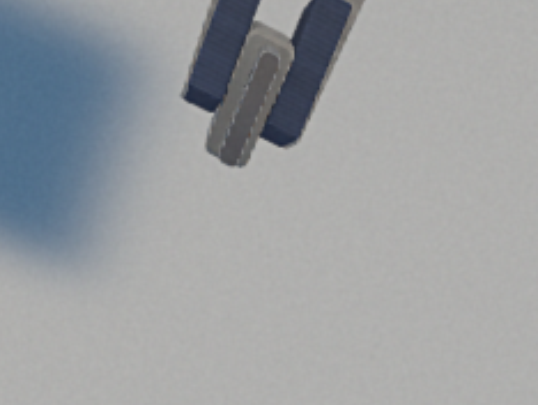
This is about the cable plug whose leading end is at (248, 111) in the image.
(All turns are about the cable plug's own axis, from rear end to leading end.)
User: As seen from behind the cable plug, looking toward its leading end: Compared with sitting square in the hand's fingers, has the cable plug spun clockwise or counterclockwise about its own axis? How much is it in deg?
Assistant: 0 deg
